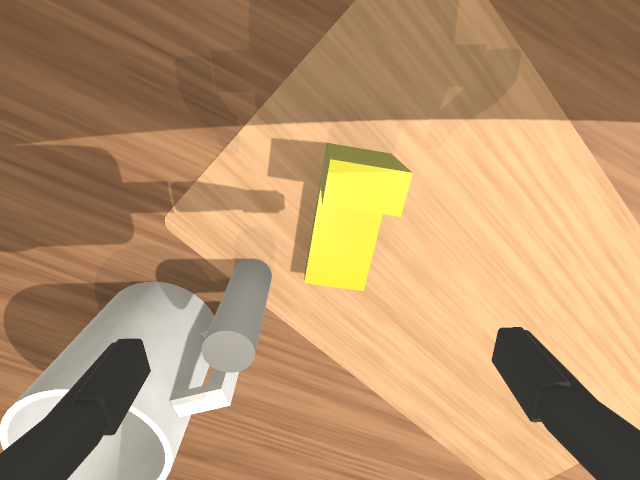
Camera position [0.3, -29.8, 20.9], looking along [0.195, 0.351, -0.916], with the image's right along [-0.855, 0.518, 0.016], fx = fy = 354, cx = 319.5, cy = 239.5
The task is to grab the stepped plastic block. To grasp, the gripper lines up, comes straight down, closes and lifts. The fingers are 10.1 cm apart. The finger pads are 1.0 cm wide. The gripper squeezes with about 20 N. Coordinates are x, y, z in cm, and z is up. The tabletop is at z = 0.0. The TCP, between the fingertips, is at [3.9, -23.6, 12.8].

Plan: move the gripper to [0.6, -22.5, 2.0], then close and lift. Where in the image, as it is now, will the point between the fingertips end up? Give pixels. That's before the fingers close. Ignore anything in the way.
[376, 208]

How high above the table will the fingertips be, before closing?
2.0 cm

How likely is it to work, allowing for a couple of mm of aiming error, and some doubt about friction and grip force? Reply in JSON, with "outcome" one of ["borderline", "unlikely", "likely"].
{"outcome": "unlikely"}
